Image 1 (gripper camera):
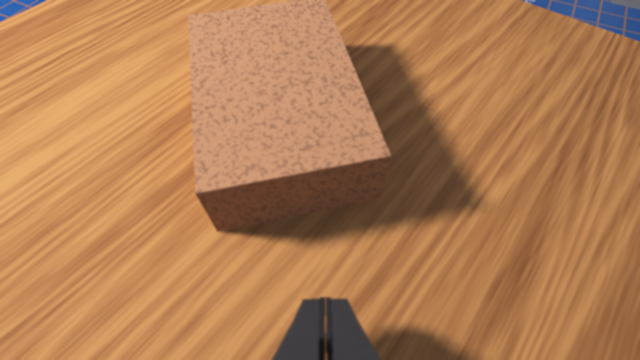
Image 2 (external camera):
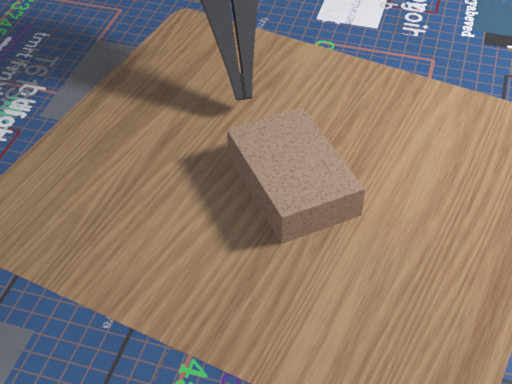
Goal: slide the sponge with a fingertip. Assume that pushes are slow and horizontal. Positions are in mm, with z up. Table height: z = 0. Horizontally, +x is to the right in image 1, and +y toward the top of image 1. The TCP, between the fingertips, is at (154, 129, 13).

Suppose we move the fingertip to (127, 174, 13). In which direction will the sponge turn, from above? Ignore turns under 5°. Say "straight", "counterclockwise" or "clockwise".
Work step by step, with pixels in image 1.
The push goes from (325, 318) to (246, 182).
In image 1, it goes mostly up.
The center of mass is at (277, 99).
The push's line passes left of the center of mass.
Pushing up, left of the center of mass, turns it clockwise.
Answer: clockwise
